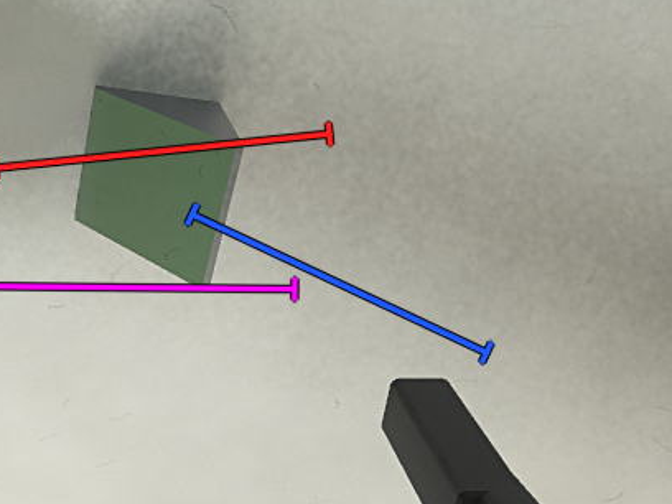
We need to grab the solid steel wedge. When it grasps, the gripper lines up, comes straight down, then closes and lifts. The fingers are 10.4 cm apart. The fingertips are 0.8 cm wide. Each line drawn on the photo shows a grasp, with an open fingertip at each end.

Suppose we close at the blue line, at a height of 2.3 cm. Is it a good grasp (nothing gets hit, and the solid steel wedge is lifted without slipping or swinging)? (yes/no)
no
